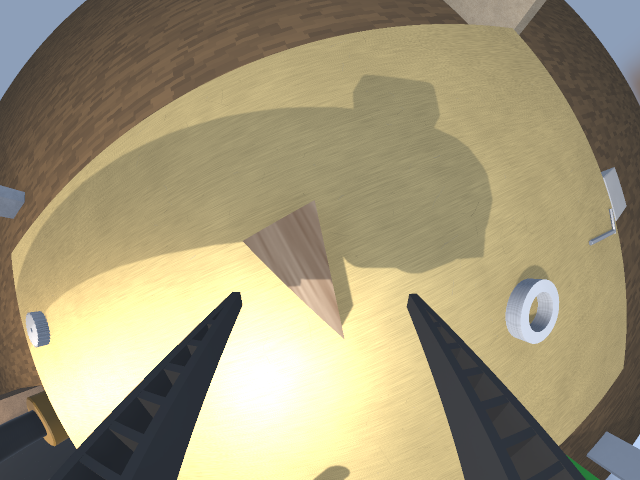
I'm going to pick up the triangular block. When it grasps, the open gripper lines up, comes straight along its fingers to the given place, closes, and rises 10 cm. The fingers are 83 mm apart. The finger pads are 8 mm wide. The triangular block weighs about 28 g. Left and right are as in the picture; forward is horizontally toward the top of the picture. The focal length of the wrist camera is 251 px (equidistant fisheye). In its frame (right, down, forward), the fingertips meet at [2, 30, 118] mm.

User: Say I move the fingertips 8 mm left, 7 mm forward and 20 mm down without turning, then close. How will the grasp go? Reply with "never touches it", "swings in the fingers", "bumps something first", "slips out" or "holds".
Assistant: holds

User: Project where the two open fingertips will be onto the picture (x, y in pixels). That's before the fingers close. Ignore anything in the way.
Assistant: [239, 281] and [382, 284]

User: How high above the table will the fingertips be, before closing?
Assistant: 21 mm
